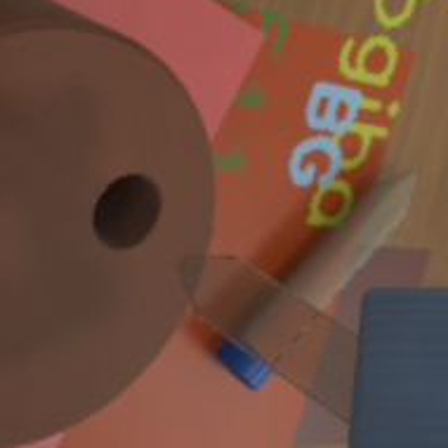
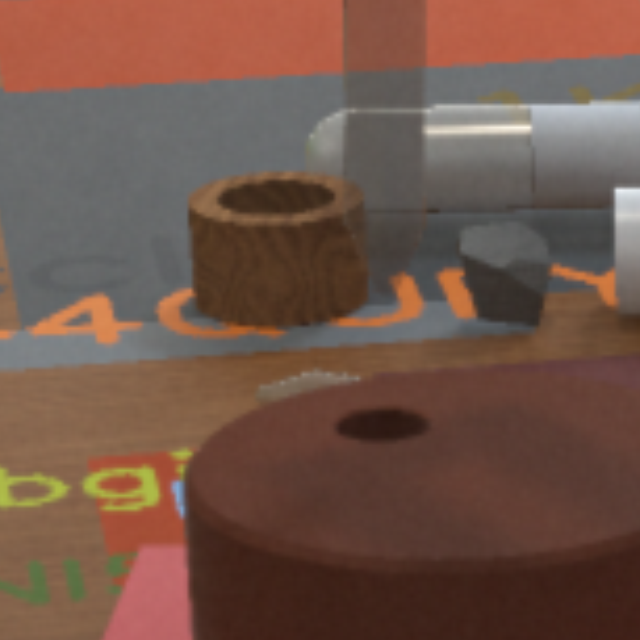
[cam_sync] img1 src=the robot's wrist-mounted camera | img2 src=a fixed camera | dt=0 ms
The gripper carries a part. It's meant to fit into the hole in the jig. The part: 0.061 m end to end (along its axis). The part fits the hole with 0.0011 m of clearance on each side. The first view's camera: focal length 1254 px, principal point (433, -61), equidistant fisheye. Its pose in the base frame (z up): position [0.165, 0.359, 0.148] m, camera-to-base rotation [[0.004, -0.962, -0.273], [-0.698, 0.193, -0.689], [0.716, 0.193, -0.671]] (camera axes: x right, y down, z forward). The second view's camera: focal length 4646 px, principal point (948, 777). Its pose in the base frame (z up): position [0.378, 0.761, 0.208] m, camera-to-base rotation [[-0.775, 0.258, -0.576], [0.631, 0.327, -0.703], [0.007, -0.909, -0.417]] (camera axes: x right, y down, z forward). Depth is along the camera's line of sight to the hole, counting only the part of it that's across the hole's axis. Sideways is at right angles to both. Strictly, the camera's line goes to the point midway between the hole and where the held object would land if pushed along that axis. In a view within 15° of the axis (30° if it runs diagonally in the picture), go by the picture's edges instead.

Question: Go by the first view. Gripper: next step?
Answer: Move the part 2 mm toward the top of the picture and 2 mm further from the camera. Then guide it straight in.
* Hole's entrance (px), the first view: (128, 212)
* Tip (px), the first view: (184, 262)
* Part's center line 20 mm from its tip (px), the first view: (270, 323)
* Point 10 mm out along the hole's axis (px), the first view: (163, 235)
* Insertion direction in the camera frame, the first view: [-0.72, -0.19, 0.67]
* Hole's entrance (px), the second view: (383, 423)
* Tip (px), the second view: (386, 291)
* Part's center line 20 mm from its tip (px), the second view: (385, 141)
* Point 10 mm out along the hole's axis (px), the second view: (379, 351)
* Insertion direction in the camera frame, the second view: [-0.01, 0.91, 0.42]
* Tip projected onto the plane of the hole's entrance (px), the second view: (392, 429)
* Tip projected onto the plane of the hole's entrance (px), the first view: (114, 216)
